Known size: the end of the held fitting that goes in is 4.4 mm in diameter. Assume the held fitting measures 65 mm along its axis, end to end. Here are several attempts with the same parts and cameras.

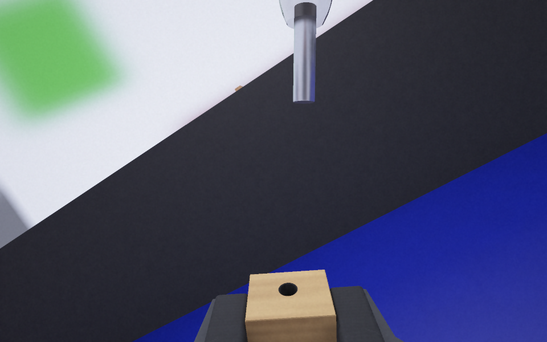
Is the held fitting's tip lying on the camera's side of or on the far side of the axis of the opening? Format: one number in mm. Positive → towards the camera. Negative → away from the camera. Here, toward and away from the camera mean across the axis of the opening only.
2.4
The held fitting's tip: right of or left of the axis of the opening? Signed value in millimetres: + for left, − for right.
-6.3
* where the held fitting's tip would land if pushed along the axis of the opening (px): (312, 294)
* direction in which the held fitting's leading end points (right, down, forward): [-0.01, 1.00, 0.07]

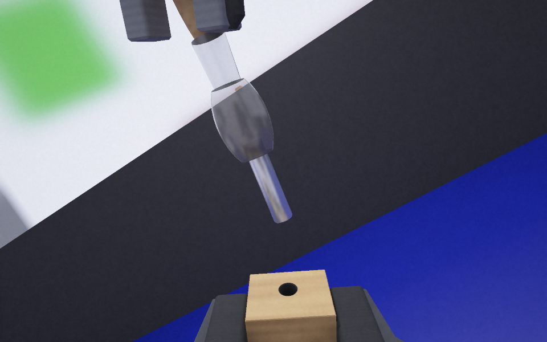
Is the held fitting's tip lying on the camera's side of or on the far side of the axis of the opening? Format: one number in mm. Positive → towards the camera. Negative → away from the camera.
3.9
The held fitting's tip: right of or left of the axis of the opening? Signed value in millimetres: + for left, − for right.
-0.3
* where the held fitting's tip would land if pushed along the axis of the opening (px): (289, 300)
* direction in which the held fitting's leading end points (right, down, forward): [0.37, 0.91, 0.20]

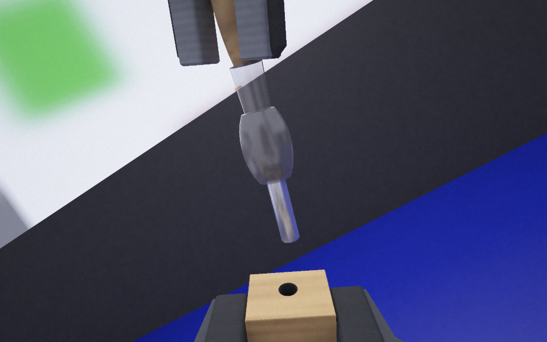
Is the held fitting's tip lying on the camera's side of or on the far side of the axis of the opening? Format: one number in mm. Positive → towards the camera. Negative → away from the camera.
1.1
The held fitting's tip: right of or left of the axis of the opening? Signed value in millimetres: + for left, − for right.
-1.6
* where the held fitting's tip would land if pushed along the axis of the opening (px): (294, 291)
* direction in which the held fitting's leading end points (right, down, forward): [0.24, 0.94, 0.25]

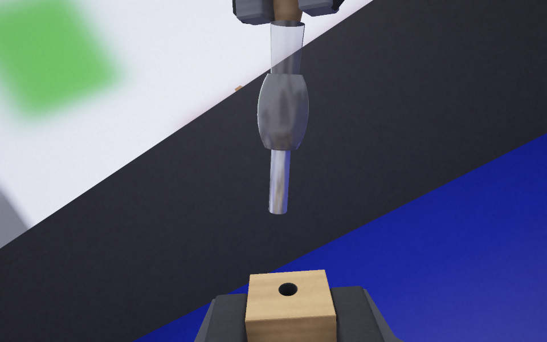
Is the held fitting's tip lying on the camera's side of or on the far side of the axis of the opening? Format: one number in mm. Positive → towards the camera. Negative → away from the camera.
-0.5
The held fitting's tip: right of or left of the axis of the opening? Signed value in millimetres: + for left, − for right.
0.9
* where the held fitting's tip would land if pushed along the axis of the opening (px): (284, 288)
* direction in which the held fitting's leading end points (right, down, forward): [-0.04, 0.96, 0.27]

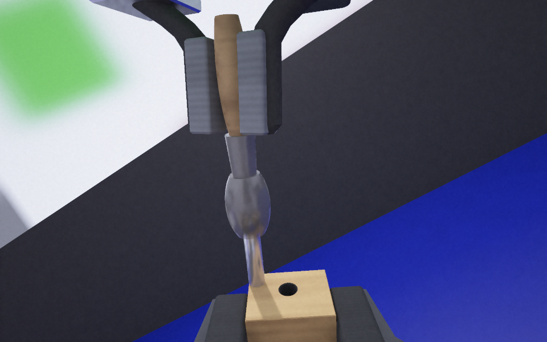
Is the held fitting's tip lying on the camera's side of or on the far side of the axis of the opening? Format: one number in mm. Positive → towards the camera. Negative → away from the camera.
-3.8
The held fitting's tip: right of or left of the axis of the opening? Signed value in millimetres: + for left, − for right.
8.0
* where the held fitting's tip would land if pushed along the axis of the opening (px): (257, 282)
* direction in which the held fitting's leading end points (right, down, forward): [0.08, 0.95, 0.31]

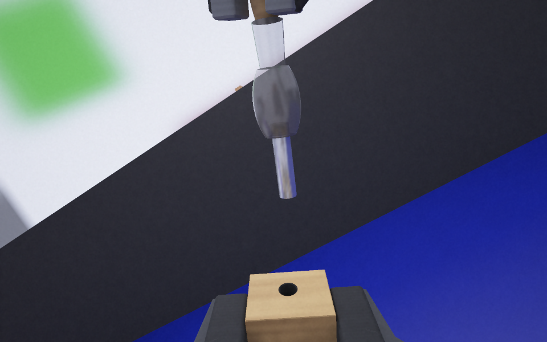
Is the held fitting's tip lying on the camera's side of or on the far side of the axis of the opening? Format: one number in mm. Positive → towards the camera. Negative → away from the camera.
-5.8
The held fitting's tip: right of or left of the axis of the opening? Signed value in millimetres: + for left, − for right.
-1.8
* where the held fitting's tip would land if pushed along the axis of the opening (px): (293, 274)
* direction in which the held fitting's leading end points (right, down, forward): [0.13, 0.96, 0.25]

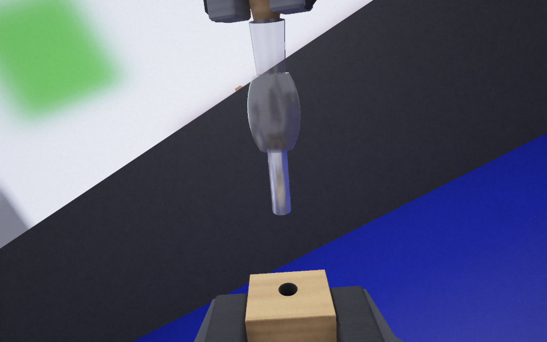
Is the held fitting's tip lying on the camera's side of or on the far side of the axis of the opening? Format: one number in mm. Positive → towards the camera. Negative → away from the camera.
0.0
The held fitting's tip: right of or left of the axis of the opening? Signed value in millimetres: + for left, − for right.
0.0
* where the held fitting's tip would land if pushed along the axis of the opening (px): (288, 289)
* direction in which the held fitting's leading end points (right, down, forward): [0.08, 0.94, 0.33]

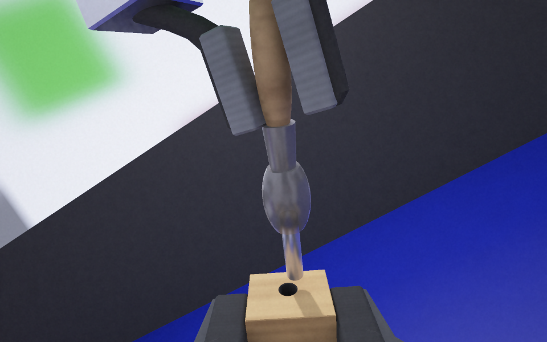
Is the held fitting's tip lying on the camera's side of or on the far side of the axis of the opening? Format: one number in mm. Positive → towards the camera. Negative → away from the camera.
-1.4
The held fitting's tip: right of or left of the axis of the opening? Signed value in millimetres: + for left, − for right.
-2.1
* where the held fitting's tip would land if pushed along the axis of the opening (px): (295, 285)
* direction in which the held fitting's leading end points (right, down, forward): [0.11, 0.91, 0.40]
